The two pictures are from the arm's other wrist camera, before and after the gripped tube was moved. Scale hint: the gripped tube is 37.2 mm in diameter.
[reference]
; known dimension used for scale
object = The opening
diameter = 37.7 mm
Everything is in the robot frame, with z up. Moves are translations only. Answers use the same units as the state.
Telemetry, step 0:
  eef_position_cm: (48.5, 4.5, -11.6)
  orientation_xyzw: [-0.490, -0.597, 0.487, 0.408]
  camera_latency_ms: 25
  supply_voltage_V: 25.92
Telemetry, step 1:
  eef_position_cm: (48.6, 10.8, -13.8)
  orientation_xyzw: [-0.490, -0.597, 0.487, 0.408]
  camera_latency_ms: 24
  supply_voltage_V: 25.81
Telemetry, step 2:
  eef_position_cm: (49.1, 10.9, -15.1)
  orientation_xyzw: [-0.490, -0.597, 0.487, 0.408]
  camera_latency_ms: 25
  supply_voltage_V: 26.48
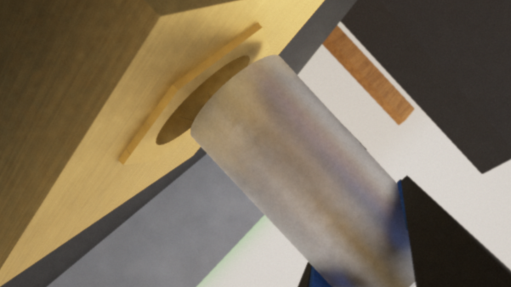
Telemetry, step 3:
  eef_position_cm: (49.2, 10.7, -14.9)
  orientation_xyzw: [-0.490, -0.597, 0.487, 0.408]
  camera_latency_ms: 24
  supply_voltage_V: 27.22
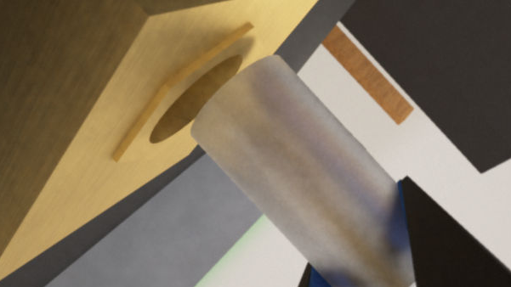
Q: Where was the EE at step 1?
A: (48.6, 10.8, -13.8)
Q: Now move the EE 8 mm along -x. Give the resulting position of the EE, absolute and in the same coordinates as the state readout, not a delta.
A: (48.4, 10.7, -14.9)
